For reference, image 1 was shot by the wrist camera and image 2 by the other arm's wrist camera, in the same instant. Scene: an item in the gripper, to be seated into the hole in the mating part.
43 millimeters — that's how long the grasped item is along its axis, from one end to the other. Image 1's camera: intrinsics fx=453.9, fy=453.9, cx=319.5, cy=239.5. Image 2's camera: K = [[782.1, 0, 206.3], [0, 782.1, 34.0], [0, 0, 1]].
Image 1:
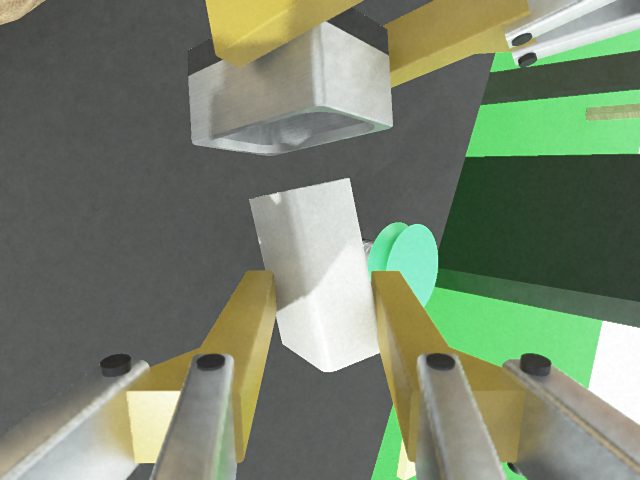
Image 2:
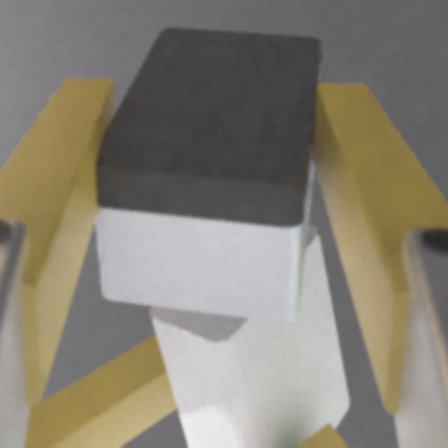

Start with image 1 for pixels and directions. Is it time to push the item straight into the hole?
Not yet. Swing the item's back end 9.0° left and 6.9° toward the camera, pivoting on its leading end. Twist it 26.3° clockwise, as seen from its back end. Move the item 2.9 mm toward the camera. Then push it straight in.
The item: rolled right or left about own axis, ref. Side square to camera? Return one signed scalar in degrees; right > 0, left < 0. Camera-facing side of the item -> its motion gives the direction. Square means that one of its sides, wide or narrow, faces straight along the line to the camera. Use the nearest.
+22.0
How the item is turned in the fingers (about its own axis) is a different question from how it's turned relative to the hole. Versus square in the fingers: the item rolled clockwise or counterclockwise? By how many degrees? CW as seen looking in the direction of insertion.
clockwise, 25.2°
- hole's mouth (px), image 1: (290, 136)
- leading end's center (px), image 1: (295, 189)
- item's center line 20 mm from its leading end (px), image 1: (311, 263)
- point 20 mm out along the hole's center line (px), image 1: (294, 215)
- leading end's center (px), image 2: (237, 269)
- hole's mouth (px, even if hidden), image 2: (221, 215)
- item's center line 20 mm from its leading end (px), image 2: (257, 354)
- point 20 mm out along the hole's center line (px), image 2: (222, 303)
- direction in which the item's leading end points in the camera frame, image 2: [-0.20, -0.91, -0.37]
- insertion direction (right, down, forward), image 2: [-0.02, -0.90, -0.44]
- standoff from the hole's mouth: 13.0 mm
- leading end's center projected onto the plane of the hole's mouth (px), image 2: (237, 210)
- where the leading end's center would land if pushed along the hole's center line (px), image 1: (292, 138)
